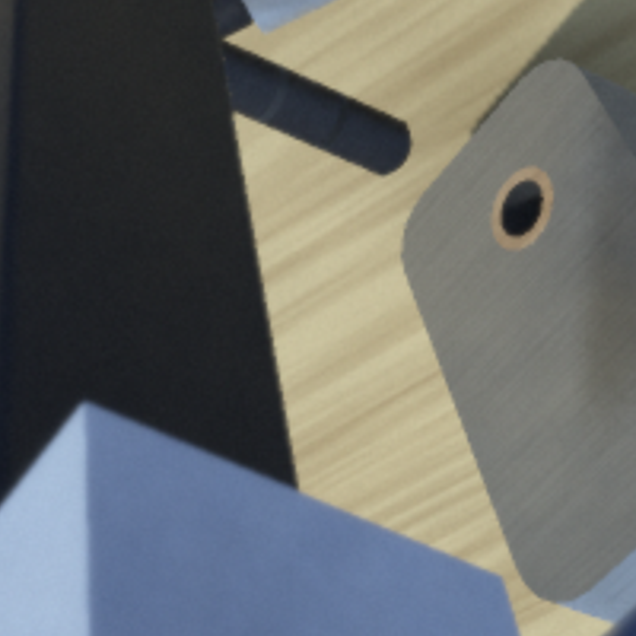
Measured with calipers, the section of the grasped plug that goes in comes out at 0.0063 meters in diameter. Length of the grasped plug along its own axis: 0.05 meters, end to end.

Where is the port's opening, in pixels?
(521, 208)
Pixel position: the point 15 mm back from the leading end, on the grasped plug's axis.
(282, 99)
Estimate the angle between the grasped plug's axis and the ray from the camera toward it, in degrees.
58°
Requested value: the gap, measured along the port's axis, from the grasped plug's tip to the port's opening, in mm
17.8 mm
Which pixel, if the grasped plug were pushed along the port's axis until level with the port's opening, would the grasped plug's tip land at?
(527, 208)
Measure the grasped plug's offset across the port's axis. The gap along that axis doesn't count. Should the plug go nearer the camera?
No
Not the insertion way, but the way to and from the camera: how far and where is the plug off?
0.9 mm too close to the camera
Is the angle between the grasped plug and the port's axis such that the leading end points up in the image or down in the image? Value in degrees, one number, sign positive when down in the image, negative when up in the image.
0
